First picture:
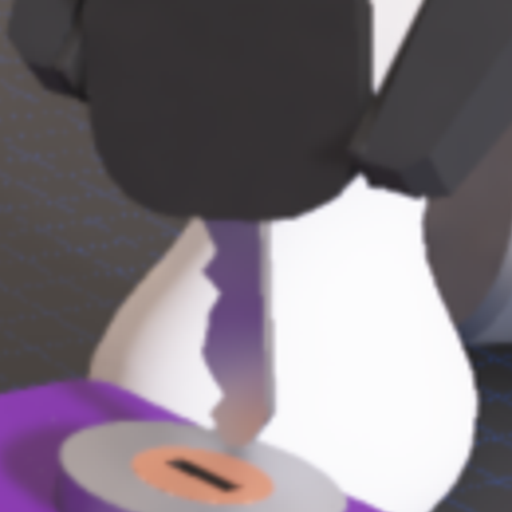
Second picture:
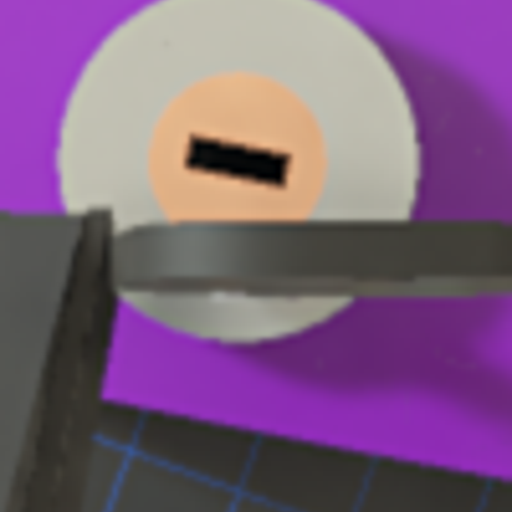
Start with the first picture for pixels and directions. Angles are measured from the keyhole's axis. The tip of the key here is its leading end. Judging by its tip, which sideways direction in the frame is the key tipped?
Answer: Right

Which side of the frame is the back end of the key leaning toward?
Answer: Left

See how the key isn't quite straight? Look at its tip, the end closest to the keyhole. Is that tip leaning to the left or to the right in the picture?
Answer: Right

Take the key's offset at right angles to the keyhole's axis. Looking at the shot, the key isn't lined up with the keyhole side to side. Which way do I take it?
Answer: Left

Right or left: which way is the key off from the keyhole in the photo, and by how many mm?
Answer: Right, 3 mm

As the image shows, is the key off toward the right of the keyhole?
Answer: Yes

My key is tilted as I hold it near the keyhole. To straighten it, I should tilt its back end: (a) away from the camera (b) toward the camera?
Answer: b

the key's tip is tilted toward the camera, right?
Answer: yes

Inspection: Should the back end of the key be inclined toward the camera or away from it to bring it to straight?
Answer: The back end should be inclined 3° toward the camera.

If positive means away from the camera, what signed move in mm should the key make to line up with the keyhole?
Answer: -9 mm

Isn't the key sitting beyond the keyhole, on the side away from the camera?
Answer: Yes
